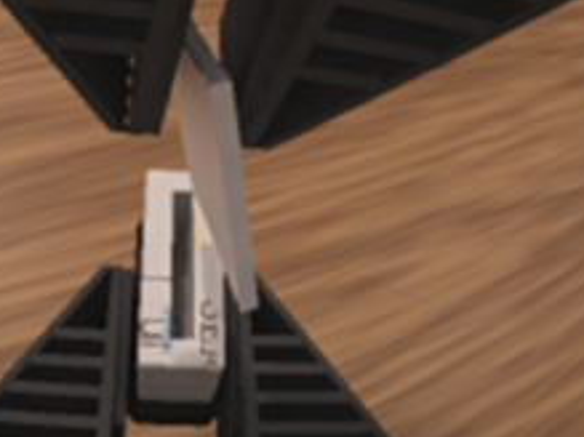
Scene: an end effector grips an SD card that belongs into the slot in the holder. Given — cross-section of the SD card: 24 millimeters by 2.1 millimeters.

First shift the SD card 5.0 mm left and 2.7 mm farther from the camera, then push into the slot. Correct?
No. Swing the SD card's back end 14° right and 9° closer to the camera, pivoting on its leading end. Twist it 14° clockwise, as seen from its back end. Then make that move, and slide it straight in.

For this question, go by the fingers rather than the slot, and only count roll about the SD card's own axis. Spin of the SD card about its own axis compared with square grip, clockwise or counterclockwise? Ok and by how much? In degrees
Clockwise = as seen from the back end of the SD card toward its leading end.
12° counterclockwise
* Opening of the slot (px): (182,259)
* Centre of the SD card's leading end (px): (222,242)
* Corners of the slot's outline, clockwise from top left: (172,190), (193,191), (194,339), (169,338)
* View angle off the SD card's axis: 44°
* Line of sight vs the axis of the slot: 32°
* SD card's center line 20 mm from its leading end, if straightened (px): (242,140)
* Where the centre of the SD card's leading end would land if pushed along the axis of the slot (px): (213,281)
